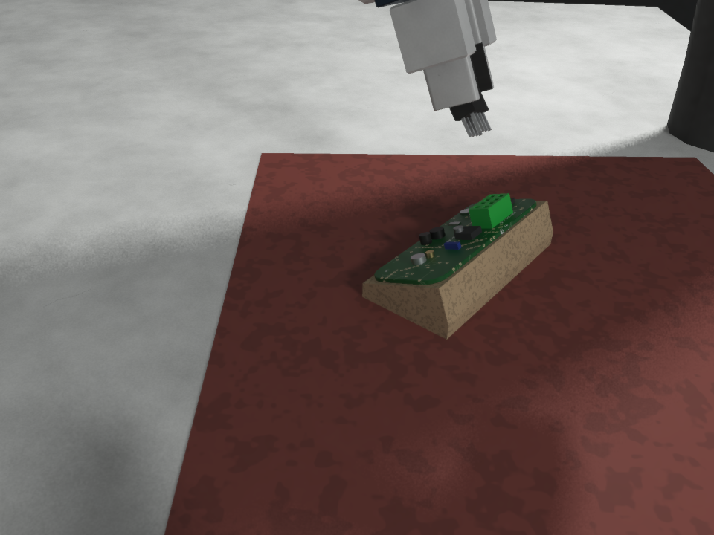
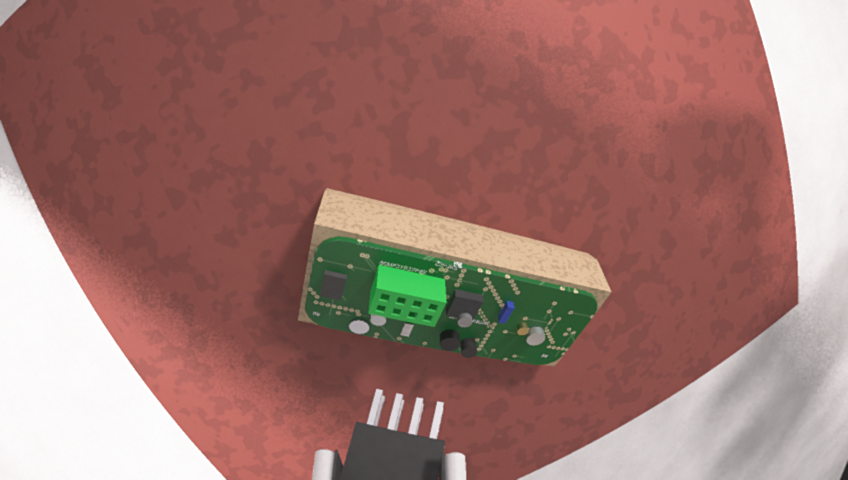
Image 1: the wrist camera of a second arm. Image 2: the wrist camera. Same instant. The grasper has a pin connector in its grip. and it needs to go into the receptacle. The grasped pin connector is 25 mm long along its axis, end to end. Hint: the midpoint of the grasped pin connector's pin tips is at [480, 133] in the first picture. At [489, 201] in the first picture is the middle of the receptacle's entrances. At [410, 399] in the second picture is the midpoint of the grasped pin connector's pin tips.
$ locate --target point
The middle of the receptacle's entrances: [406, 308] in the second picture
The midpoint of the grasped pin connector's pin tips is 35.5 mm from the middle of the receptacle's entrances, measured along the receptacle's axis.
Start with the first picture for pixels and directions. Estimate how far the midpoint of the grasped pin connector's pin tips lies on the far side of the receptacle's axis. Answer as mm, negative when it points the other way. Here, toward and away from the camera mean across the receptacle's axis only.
-2
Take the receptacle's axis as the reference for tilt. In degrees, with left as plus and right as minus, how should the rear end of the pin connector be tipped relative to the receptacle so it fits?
-11.8°
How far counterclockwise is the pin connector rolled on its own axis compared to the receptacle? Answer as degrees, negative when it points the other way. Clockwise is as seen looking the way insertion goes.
16.3
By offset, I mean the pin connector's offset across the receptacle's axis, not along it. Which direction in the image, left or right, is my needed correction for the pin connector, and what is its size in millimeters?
Left, 3 mm
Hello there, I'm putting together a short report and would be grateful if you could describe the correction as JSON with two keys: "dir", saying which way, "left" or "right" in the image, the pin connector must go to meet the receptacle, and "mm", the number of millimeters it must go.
{"dir": "left", "mm": 3}
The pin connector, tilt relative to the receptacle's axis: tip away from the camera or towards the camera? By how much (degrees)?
towards, 17.4°
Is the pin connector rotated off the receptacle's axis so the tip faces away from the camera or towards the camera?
towards
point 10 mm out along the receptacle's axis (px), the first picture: [485, 182]
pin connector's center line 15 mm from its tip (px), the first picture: [468, 105]
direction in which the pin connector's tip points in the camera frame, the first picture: [0.41, 0.91, 0.00]
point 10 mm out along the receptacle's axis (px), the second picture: [406, 332]
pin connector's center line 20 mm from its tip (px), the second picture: [391, 476]
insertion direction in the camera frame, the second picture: [-0.01, -0.61, 0.79]
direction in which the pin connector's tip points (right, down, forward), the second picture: [0.21, -0.79, 0.58]
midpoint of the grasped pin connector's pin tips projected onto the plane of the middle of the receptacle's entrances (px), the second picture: [411, 300]
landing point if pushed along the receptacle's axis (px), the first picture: [495, 201]
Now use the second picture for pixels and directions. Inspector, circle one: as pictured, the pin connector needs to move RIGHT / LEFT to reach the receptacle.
Left
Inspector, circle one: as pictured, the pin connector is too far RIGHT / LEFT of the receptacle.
Right
